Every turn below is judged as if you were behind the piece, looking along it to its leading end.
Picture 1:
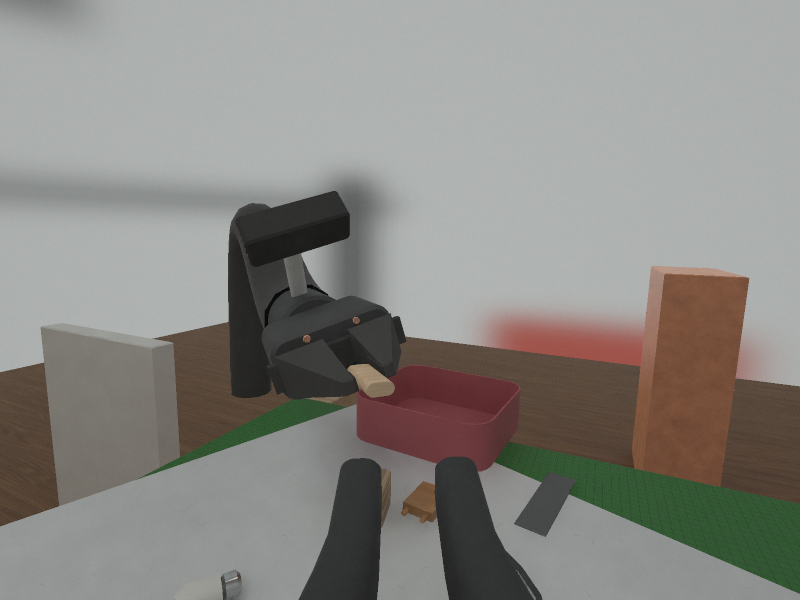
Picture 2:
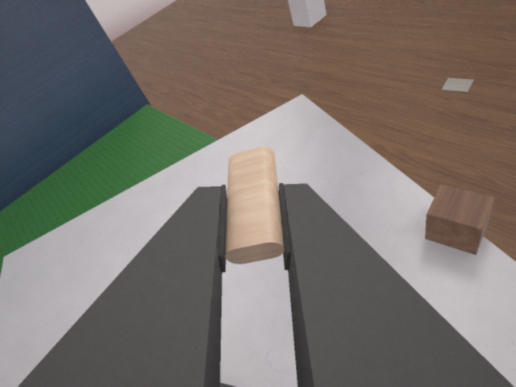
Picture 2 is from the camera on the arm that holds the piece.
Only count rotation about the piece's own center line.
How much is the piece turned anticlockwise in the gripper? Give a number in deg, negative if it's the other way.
17
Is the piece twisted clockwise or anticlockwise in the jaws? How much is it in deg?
anticlockwise, 17 deg
